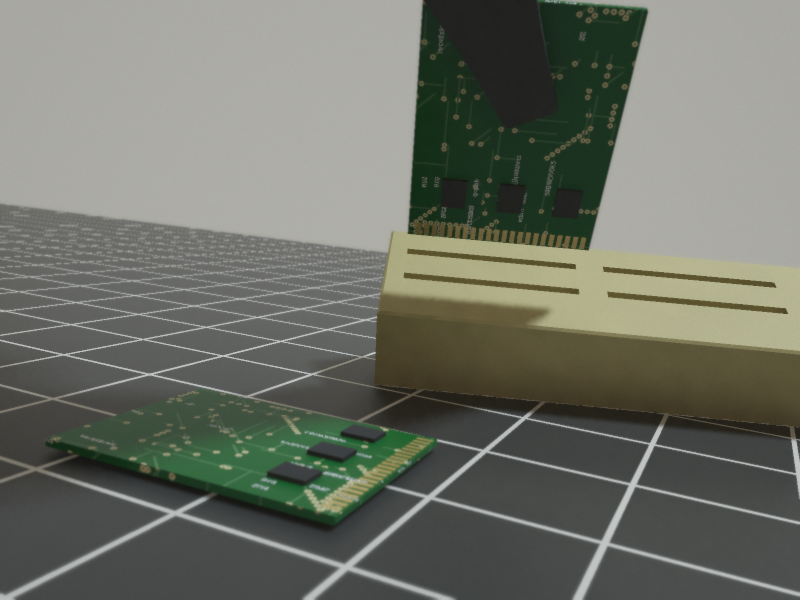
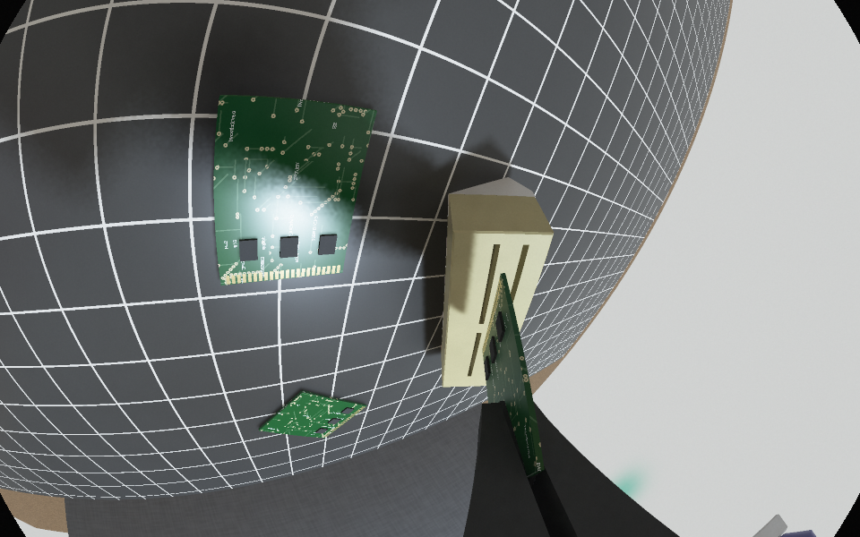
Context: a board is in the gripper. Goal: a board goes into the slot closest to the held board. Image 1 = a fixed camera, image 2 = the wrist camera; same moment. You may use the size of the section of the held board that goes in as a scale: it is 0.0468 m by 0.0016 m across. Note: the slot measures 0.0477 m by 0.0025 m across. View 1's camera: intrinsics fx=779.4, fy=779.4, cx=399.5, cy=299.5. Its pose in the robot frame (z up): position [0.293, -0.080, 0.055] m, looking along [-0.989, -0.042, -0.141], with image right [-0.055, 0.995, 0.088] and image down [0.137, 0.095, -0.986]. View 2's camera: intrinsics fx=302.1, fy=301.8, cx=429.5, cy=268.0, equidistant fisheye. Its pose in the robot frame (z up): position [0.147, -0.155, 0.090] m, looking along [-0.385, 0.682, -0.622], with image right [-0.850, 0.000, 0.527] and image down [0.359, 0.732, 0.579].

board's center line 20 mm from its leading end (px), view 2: (499, 362)
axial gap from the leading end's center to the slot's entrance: 14.5 mm
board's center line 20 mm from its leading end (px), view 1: (508, 173)
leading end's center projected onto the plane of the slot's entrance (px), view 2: (487, 289)
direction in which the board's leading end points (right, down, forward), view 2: [0.00, -0.68, 0.73]
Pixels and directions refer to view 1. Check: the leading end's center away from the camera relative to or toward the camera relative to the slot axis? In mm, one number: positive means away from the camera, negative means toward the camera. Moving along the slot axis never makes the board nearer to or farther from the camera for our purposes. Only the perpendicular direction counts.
-0.4
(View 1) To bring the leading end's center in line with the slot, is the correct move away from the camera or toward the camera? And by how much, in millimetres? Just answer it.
0.4 mm away
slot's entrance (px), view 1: (491, 283)
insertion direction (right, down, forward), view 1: [-0.05, 0.77, 0.64]
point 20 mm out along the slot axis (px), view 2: (495, 328)
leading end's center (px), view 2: (492, 316)
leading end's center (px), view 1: (497, 240)
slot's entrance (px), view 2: (488, 289)
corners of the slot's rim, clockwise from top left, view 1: (404, 272), (578, 288), (579, 294), (403, 278)
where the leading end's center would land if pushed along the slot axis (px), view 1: (490, 284)
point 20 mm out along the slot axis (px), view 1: (500, 222)
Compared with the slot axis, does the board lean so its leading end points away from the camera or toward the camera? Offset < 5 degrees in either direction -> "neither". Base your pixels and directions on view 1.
neither
